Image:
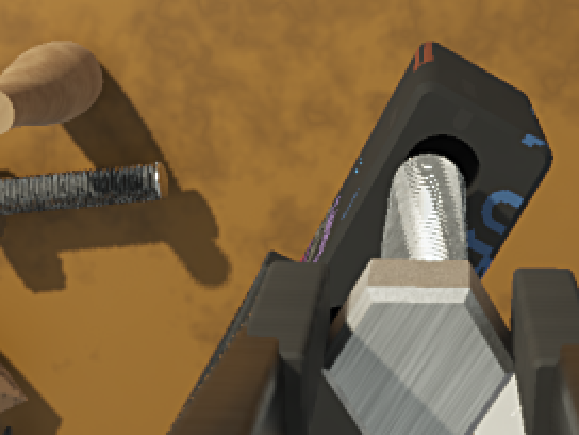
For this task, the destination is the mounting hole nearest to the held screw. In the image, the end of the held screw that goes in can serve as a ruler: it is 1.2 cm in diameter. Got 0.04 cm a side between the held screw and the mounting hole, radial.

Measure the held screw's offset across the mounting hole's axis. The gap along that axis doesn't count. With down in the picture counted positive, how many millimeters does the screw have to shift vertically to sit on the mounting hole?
-1.4 mm
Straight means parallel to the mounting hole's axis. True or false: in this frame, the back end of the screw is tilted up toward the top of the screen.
False
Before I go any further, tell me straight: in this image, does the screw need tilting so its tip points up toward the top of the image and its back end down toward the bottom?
No
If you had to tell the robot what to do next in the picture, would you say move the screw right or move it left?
I'd say move it right.
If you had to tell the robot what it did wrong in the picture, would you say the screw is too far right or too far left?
I'd say it's too far left.
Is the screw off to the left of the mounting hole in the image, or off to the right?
It's off to the left.
